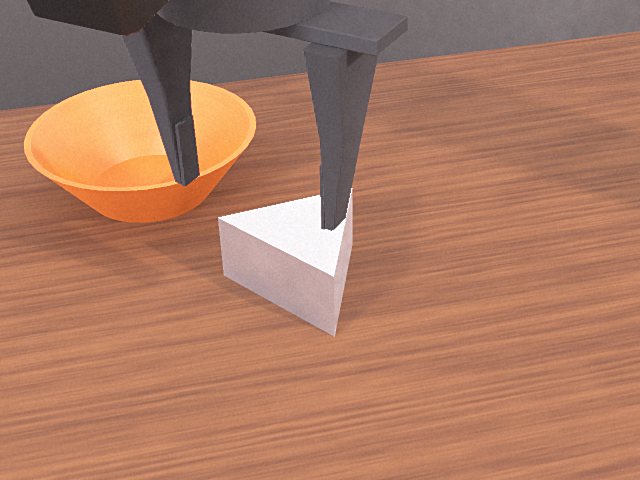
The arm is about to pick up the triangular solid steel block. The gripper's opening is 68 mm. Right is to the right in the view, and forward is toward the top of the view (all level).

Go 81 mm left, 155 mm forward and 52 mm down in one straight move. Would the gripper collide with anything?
Yes.
